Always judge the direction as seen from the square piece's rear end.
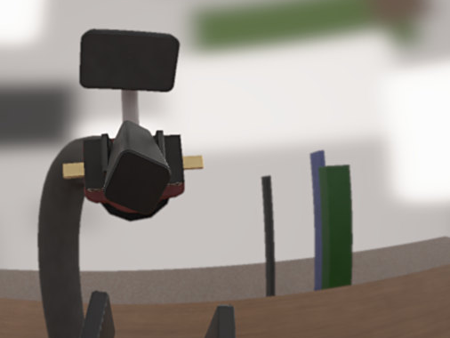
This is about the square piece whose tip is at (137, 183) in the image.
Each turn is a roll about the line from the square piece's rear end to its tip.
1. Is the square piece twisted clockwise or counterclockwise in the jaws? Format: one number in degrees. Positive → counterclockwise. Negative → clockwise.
28.3
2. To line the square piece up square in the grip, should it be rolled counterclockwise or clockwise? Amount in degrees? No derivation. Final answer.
28.3° clockwise
